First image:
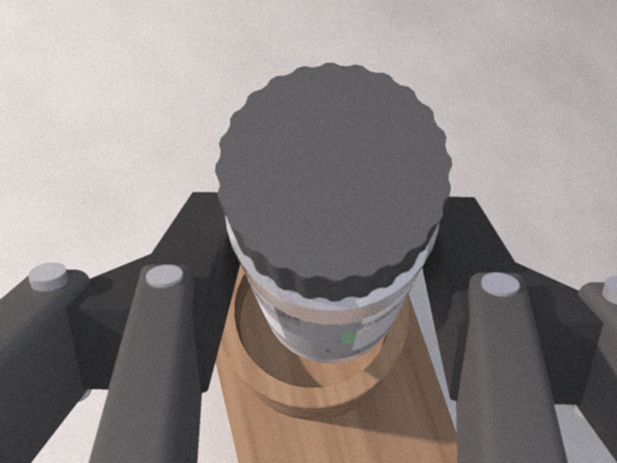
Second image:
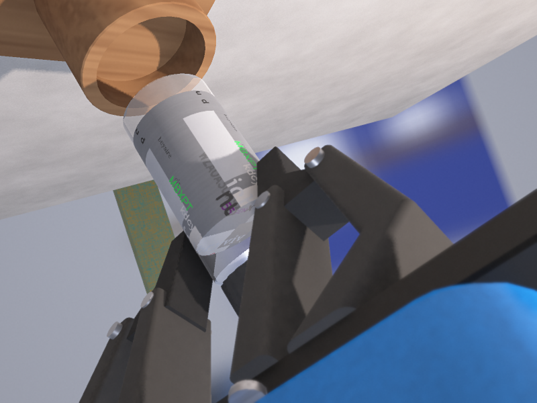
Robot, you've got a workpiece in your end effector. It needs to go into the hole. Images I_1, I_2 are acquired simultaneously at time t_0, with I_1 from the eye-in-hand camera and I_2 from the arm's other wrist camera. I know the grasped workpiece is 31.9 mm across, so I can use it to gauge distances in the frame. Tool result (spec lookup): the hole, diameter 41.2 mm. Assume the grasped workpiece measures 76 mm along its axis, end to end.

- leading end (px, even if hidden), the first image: (330, 297)
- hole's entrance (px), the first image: (312, 307)
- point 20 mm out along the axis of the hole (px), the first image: (312, 287)
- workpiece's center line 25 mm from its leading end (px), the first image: (330, 270)
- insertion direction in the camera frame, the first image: [0.02, 0.35, 0.94]
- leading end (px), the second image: (165, 105)
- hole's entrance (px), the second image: (154, 66)
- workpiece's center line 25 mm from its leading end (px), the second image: (200, 160)
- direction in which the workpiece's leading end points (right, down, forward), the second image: [-0.54, -0.79, 0.30]
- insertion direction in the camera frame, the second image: [-0.54, -0.80, 0.26]
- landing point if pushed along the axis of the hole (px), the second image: (145, 74)
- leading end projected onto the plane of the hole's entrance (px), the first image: (328, 312)

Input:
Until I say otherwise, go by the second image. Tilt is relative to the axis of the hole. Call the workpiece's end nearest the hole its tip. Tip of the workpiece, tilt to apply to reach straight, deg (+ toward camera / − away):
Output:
2°

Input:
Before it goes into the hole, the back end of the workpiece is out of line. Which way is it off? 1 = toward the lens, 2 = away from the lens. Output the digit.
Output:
1

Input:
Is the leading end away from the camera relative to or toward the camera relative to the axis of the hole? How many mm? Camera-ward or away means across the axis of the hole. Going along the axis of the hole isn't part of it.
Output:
1 mm away

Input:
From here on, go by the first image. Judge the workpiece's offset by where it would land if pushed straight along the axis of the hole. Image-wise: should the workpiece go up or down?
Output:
Up

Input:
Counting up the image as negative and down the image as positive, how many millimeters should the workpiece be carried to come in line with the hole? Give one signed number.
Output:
-1 mm
